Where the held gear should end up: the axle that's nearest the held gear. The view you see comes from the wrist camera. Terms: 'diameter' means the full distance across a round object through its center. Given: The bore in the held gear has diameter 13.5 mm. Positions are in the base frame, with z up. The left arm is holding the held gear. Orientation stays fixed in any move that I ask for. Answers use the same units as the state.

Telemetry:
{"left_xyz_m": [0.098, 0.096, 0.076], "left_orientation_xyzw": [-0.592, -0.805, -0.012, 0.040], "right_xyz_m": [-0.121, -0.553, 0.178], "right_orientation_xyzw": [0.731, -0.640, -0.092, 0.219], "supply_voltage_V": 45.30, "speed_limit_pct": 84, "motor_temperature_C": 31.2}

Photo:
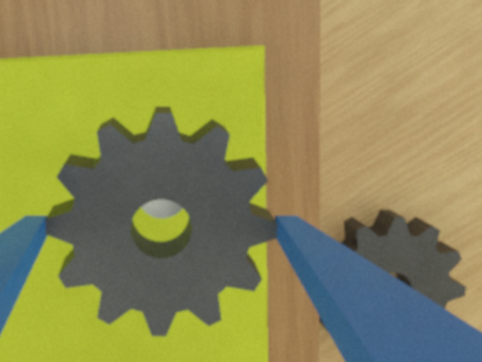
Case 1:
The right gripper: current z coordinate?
0.178
